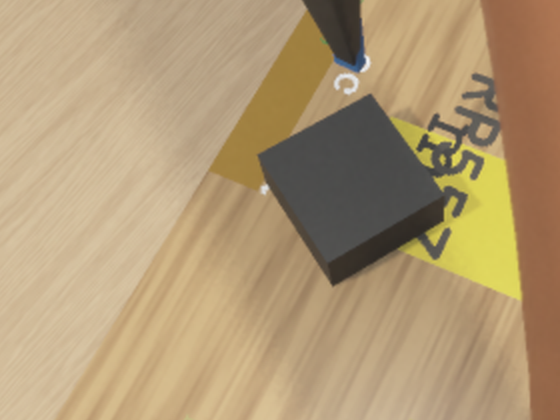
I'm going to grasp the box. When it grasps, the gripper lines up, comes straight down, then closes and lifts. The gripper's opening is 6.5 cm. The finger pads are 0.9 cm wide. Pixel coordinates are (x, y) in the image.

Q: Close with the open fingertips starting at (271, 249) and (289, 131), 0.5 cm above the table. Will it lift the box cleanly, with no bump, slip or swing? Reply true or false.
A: false
